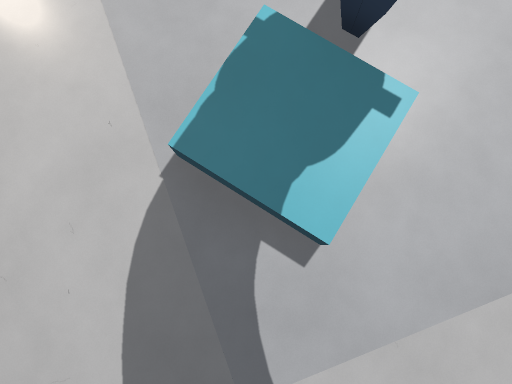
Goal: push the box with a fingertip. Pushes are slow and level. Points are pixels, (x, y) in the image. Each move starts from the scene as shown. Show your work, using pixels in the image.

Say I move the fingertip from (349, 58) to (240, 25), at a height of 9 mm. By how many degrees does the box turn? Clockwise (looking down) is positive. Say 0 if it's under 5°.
Center of mass: (292, 125)
Looking along the push, its line passes 60 mm right of the center of mass.
Pushing on the right turns it counterclockwise.
Answer: -10

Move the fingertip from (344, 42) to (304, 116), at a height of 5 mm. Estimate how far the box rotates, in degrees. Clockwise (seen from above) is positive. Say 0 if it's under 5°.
Center of mass: (292, 125)
Looking along the push, its line passes 3 mm left of the center of mass.
That leaves almost no lever to turn it.
Answer: 0

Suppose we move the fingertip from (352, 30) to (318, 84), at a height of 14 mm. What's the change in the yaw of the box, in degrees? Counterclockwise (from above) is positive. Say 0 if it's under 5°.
Center of mass: (292, 125)
The line of the push goes through the center of mass.
That leaves almost no lever to turn it.
Answer: 0

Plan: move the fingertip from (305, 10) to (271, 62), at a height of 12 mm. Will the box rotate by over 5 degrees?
Center of mass: (292, 125)
Looking along the push, its line passes 35 mm right of the center of mass.
Pushing on the right turns it counterclockwise.
Answer: Yes

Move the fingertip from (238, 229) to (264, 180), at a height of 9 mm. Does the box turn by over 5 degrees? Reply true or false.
Center of mass: (292, 125)
Looking along the push, its line passes 1 mm right of the center of mass.
That leaves almost no lever to turn it.
Answer: false

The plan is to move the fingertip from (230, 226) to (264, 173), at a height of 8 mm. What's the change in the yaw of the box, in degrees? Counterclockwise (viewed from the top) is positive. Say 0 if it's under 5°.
Center of mass: (292, 125)
Looking along the push, its line passes 1 mm right of the center of mass.
That leaves almost no lever to turn it.
Answer: 0

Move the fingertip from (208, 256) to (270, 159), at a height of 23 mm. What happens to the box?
Center of mass: (292, 125)
The line of the push goes through the center of mass.
That leaves almost no lever to turn it.
Answer: It slides along with almost no turn.

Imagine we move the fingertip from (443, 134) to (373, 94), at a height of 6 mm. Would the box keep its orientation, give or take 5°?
Center of mass: (292, 125)
Looking along the push, its line passes 51 mm right of the center of mass.
Pushing on the right turns it counterclockwise.
Answer: No.
